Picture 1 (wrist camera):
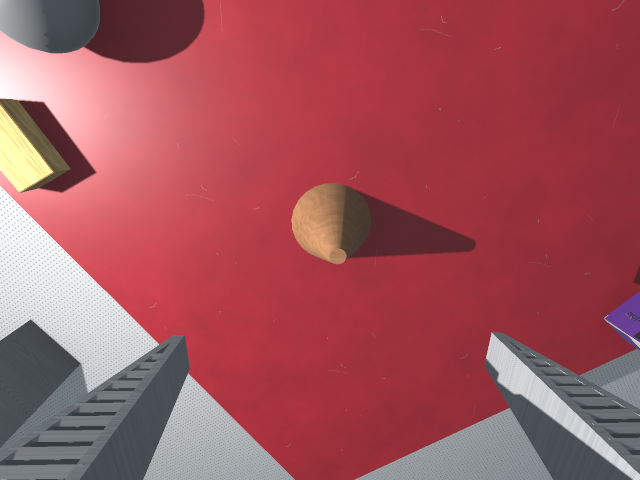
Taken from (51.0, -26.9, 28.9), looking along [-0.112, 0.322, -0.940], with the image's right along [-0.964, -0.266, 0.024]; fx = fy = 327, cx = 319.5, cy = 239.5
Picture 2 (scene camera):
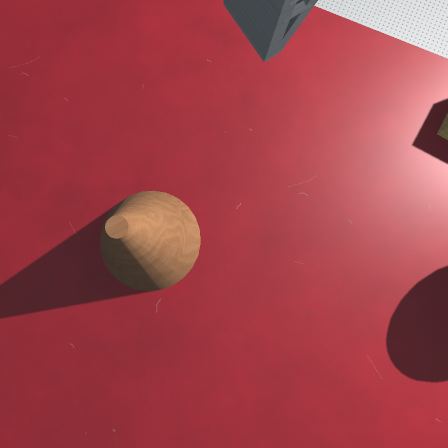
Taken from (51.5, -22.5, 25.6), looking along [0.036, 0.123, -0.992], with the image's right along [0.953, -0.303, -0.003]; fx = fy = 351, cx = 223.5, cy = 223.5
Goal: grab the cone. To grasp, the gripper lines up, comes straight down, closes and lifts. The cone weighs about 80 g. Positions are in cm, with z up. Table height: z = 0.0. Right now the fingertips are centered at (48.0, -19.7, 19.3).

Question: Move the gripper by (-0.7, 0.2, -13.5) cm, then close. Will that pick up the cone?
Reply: Yes
